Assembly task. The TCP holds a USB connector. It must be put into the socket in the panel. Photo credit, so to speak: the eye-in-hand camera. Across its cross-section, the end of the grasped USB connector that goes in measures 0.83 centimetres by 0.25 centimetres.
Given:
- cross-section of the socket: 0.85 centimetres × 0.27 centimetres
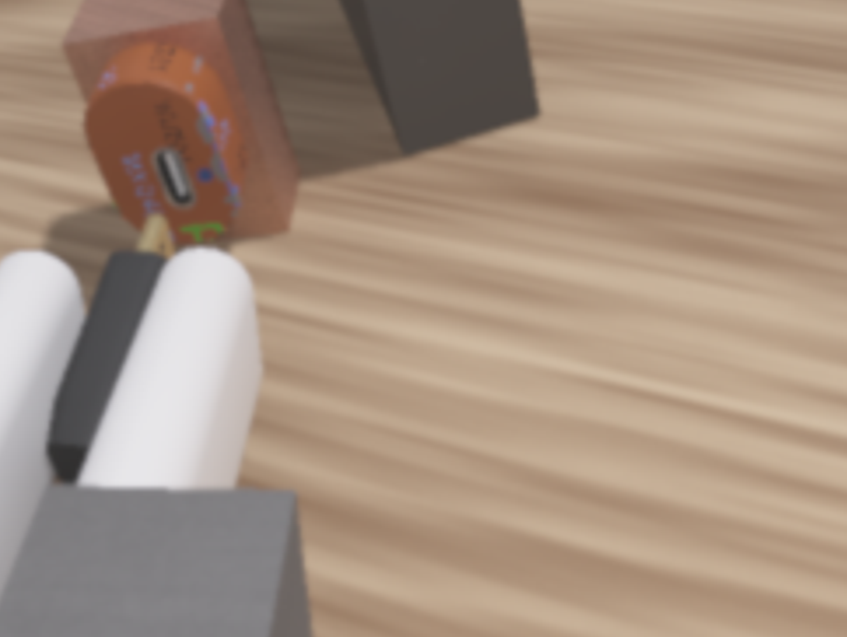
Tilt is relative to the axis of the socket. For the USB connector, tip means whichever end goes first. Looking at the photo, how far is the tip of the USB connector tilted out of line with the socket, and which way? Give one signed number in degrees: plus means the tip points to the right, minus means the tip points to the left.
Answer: 2.4°

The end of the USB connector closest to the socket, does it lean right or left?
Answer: It leans right.

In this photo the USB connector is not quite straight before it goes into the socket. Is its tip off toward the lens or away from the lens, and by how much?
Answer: Toward the lens, 6.3°

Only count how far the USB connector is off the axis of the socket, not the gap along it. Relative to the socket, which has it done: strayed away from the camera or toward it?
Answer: away

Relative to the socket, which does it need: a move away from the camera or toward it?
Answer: toward

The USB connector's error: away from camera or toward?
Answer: Away from the camera.

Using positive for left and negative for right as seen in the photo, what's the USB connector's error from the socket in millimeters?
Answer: -1 mm

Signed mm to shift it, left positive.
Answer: 1 mm

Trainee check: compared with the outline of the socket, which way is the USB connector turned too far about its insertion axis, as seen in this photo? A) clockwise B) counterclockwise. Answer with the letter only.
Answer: A

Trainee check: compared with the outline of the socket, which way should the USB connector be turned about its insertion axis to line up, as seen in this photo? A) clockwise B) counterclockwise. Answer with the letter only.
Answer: B
